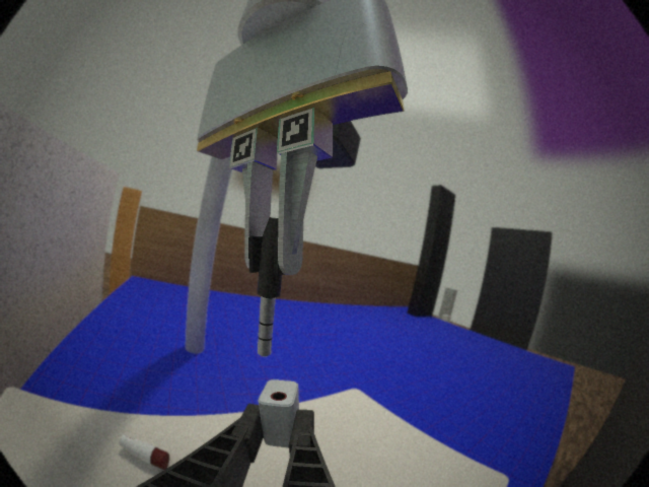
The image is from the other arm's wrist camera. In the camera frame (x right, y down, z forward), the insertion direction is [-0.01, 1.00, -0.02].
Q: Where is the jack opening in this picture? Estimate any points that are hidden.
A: [278, 396]
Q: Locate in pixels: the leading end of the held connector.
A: [264, 354]
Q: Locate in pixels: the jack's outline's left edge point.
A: [272, 396]
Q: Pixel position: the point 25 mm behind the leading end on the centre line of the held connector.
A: [267, 305]
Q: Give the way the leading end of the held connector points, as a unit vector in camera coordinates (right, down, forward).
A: [-0.14, 0.99, 0.07]
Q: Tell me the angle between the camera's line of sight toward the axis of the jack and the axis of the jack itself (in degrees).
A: 55 degrees
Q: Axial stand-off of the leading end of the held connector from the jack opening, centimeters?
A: 2.84 cm
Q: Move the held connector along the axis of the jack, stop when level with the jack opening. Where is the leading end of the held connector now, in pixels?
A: [268, 402]
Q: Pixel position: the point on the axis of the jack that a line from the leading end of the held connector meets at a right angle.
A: [275, 349]
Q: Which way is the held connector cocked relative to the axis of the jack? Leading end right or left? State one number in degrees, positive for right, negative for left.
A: -6
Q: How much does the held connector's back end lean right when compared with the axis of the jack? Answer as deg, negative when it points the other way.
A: 6
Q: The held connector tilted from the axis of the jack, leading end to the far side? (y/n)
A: yes
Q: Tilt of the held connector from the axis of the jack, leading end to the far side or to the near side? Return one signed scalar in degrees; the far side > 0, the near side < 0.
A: 7
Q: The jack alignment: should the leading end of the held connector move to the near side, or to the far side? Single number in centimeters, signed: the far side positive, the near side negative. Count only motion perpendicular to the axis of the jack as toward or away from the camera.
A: 0.55
